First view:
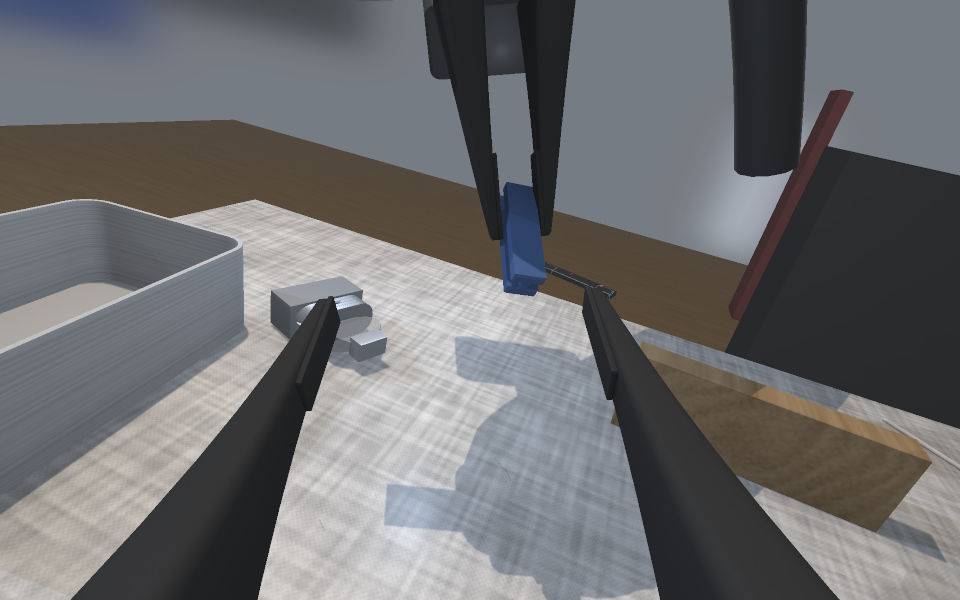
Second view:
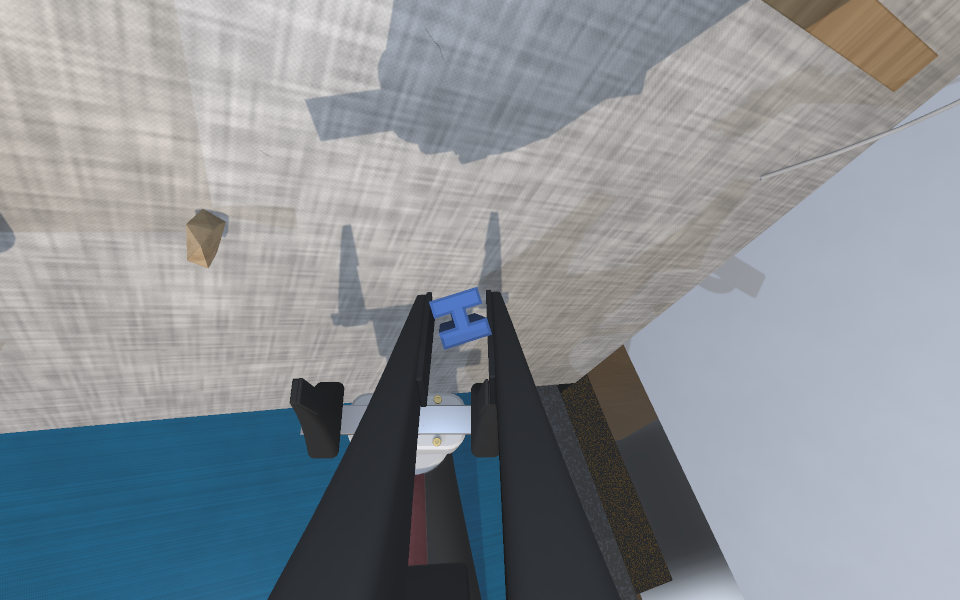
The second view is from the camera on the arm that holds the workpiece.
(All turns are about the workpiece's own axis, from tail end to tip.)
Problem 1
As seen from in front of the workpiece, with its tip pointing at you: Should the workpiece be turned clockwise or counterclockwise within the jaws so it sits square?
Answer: counterclockwise

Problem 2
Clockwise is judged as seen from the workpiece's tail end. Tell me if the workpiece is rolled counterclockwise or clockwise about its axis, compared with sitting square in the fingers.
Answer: counterclockwise

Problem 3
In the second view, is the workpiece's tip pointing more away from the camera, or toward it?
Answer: away
